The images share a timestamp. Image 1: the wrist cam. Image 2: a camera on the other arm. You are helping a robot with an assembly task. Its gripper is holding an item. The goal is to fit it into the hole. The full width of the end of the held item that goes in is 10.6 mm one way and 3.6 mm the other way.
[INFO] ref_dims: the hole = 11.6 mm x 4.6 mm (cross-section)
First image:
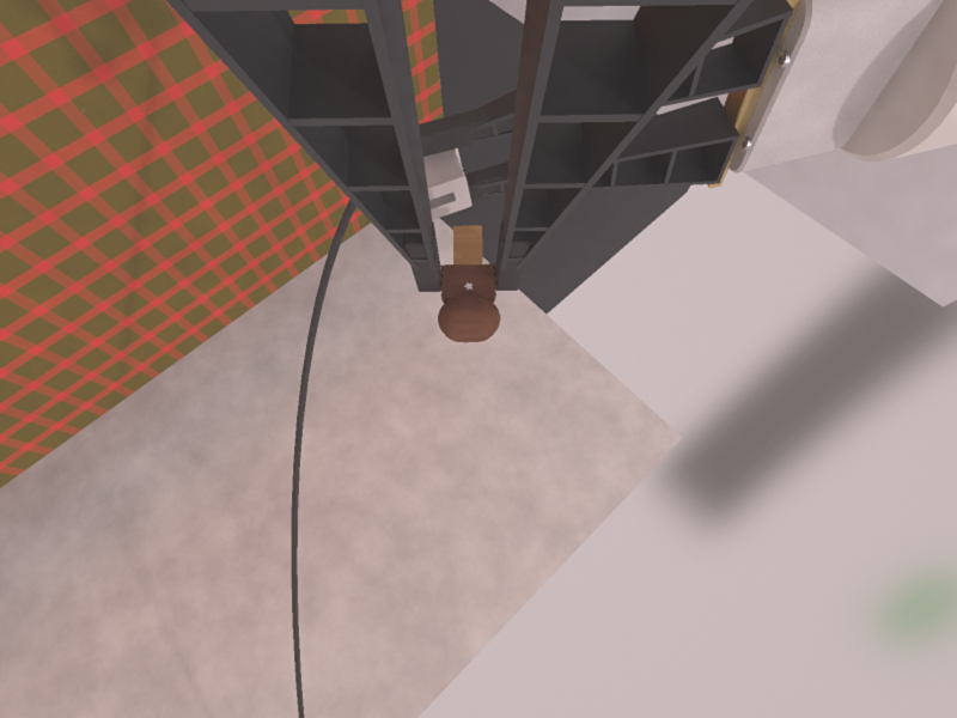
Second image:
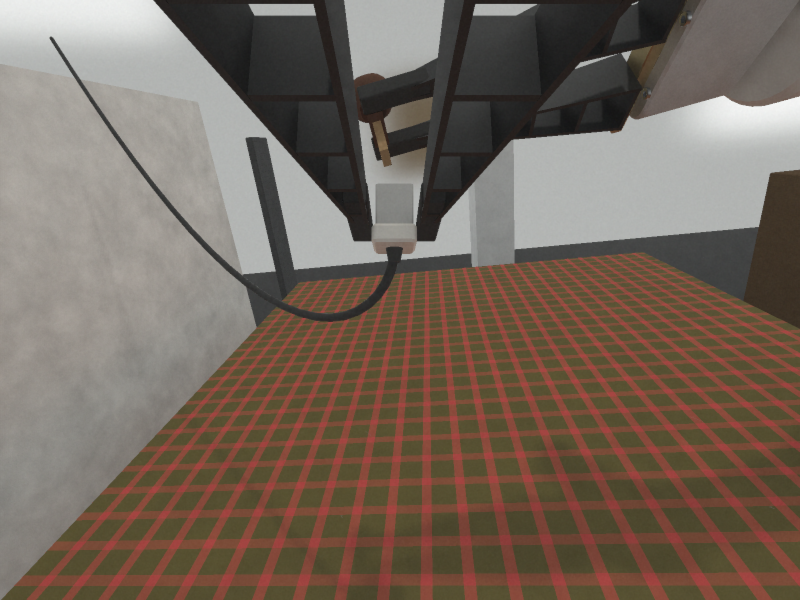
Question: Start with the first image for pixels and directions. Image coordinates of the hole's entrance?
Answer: (440, 201)
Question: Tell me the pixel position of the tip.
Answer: (467, 228)
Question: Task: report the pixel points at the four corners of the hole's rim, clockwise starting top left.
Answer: (424, 202), (453, 191), (456, 200), (427, 210)
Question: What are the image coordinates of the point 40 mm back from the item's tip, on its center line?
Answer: (469, 332)
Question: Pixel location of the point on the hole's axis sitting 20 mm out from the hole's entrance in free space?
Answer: (454, 241)
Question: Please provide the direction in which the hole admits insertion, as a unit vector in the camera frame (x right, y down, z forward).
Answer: [-0.28, -0.86, 0.42]
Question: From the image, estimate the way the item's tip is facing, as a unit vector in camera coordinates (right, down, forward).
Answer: [-0.02, -0.98, 0.20]
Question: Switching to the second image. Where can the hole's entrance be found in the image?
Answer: (394, 193)
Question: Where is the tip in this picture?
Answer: (386, 158)
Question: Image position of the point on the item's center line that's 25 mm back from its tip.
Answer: (374, 115)
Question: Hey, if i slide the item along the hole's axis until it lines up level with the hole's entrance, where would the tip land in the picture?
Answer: (385, 188)
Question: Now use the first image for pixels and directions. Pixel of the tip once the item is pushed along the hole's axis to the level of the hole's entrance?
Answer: (458, 202)
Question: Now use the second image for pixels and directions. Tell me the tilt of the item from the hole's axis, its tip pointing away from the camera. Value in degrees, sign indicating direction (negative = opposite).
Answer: -18
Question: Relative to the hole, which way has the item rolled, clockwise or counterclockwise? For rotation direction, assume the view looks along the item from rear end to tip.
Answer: Clockwise
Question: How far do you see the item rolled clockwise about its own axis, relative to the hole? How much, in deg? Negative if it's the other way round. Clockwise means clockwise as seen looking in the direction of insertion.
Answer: 7
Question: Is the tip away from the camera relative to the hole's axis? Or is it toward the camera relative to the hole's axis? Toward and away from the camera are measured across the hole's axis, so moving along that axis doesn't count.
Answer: Toward
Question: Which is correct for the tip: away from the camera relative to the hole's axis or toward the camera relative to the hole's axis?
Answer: Toward
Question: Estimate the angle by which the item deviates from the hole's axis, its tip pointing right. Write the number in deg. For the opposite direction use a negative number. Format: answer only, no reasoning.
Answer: 12
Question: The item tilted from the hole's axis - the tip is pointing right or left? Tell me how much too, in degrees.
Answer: Right, 12°
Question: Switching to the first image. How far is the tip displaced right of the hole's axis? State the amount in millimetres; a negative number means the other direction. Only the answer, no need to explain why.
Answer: 6.1
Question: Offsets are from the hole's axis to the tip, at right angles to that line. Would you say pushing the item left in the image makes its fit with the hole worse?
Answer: No
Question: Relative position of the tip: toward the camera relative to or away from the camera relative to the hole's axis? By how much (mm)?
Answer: Away, 3.9 mm
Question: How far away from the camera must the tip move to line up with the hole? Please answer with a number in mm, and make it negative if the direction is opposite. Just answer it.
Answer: -3.9
